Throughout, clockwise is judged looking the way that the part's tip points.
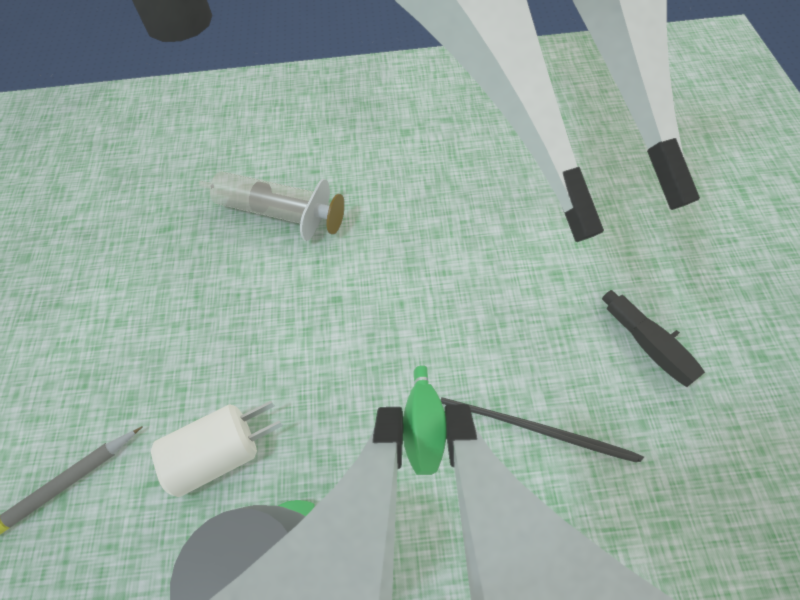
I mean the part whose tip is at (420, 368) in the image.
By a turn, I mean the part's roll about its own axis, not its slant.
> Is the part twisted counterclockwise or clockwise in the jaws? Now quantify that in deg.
18° clockwise

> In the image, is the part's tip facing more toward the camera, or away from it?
away

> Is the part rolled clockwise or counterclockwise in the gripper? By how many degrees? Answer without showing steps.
18° clockwise
